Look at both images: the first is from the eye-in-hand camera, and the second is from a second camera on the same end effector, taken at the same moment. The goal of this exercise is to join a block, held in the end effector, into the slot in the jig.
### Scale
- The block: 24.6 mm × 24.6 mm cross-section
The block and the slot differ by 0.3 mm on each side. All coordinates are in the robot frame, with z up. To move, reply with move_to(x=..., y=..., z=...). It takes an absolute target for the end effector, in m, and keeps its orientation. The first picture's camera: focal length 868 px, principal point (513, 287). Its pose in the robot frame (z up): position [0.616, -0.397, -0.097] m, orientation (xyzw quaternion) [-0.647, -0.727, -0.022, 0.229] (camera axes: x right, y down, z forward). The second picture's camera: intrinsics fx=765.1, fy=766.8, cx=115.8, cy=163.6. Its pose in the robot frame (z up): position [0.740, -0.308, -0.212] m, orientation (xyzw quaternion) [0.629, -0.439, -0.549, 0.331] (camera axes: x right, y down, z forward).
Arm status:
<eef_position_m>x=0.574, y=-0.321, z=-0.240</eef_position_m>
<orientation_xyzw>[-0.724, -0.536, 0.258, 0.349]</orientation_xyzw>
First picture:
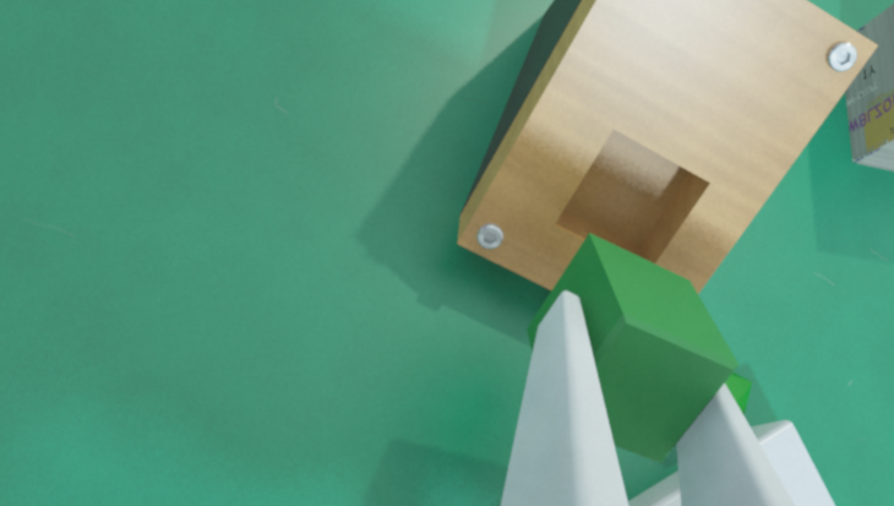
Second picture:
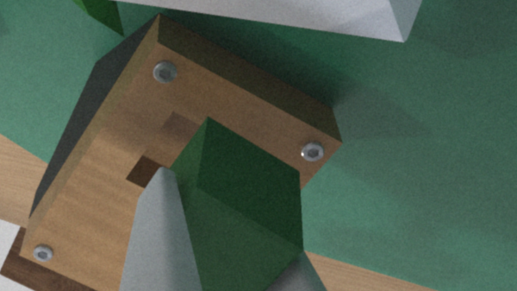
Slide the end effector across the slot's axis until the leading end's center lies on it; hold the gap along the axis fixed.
move_to(x=0.564, y=-0.318, z=-0.229)

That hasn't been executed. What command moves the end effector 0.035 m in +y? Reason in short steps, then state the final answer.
Now at x=0.574, y=-0.321, z=-0.240
Move by x=0.000, y=0.035, z=0.000
x: 0.574 + 0.000 = 0.574
y: -0.321 + 0.035 = -0.286
z: -0.240 + 0.000 = -0.240
=> move_to(x=0.574, y=-0.286, z=-0.240)
